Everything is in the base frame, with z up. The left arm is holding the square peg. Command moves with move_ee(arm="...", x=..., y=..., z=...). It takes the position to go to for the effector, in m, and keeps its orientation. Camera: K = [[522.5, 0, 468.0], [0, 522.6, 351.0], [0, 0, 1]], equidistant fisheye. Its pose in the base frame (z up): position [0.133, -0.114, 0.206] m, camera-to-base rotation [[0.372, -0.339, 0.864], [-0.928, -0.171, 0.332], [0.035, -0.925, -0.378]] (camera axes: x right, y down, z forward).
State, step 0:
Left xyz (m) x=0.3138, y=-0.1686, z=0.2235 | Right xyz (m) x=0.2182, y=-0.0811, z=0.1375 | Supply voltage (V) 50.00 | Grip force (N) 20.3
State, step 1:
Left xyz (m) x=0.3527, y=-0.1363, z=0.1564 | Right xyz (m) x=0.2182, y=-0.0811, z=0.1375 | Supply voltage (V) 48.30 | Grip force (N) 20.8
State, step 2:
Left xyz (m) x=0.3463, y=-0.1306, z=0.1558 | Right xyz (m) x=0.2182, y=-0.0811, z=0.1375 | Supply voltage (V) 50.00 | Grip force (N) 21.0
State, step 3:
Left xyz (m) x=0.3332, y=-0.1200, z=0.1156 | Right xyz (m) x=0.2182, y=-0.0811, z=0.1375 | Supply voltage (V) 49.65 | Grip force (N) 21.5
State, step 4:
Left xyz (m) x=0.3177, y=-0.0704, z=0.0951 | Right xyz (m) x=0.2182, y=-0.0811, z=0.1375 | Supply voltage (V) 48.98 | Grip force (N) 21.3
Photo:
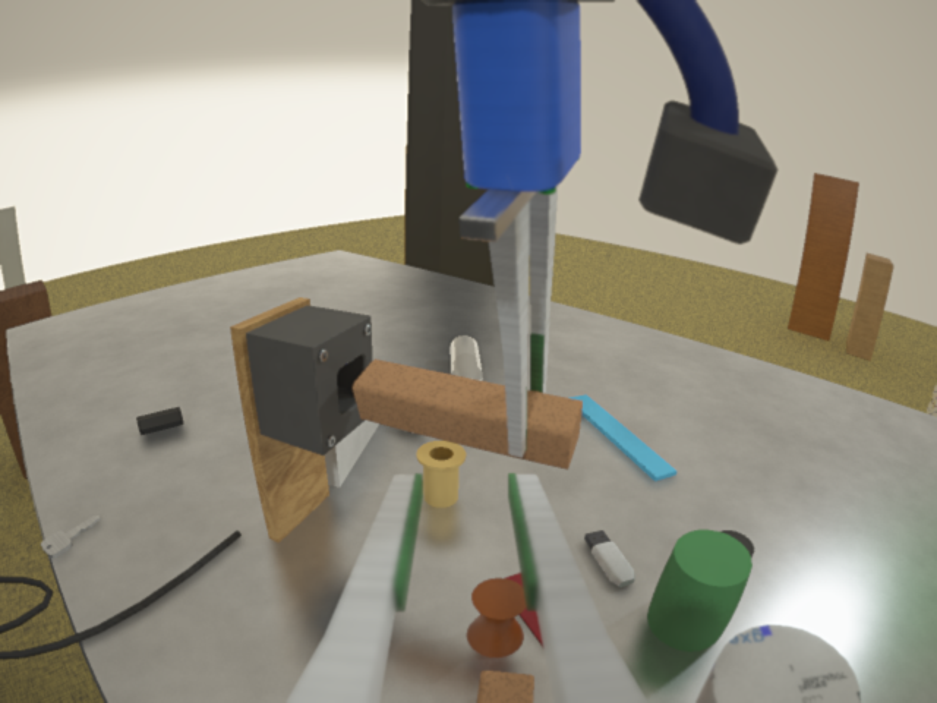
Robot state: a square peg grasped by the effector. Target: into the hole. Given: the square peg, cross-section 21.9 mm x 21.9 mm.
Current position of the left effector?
x=0.3177, y=-0.0704, z=0.0951

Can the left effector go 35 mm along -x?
move_ee(arm="left", x=0.2827, y=-0.0704, z=0.0951)
